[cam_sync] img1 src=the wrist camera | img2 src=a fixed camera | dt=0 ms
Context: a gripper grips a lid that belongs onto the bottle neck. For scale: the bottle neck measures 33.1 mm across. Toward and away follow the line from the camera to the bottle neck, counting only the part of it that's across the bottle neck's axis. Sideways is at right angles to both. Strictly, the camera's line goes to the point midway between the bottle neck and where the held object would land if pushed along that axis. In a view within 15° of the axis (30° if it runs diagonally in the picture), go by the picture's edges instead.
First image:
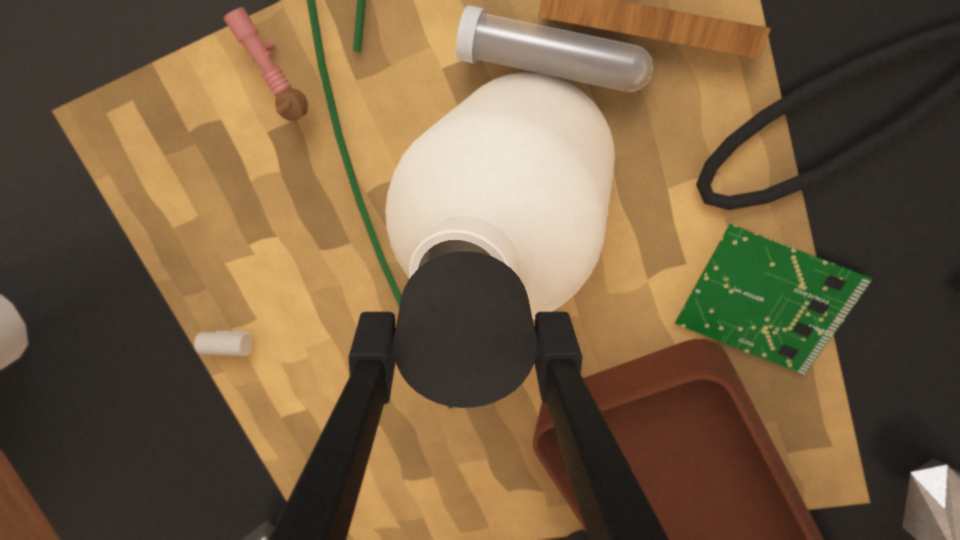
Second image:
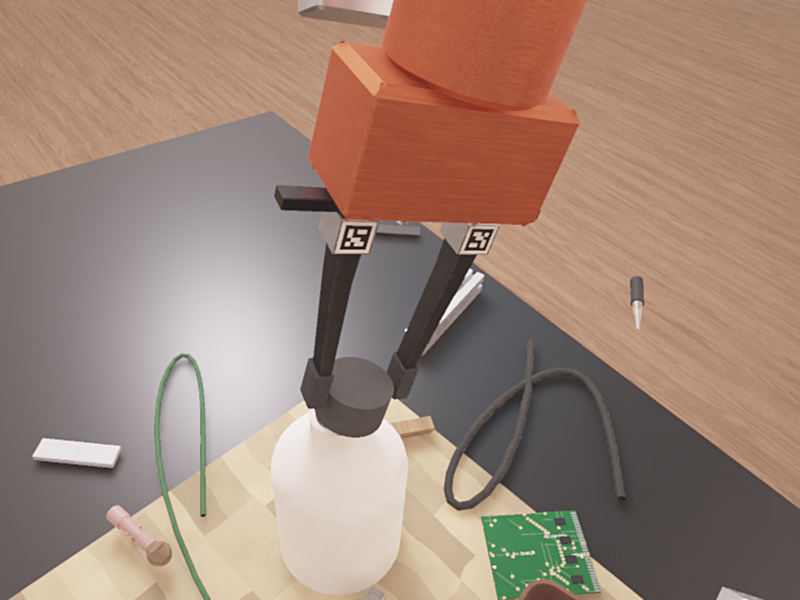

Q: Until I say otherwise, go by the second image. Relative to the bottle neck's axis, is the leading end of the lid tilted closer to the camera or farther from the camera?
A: Closer
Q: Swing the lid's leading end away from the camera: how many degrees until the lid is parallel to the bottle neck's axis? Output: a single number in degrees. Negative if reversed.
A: 5.4
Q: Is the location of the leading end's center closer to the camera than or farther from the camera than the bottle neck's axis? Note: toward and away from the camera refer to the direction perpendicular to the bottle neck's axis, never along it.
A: Closer
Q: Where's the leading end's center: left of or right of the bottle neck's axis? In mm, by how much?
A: Right, 5.1 mm
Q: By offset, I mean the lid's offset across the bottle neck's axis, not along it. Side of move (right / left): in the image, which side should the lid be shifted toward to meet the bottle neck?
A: Left
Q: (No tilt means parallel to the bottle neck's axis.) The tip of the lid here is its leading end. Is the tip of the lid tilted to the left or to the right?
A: The tip is tilted to the left.
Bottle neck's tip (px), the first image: [459, 280]
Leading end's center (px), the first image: [464, 310]
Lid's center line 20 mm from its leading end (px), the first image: [465, 345]
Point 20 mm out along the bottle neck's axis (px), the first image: [442, 312]
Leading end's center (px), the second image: [348, 410]
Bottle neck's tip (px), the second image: [339, 412]
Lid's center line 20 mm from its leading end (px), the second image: [357, 384]
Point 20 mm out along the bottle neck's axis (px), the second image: [339, 388]
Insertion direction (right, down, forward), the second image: [-0.05, 0.74, 0.67]
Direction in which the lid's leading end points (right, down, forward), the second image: [-0.28, 0.78, 0.56]
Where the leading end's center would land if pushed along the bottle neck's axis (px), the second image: [348, 418]
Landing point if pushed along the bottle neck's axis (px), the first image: [470, 299]
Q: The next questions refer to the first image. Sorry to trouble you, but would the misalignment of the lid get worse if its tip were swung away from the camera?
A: Yes
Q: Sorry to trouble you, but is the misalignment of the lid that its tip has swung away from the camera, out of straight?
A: Yes
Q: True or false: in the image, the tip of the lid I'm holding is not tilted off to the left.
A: False
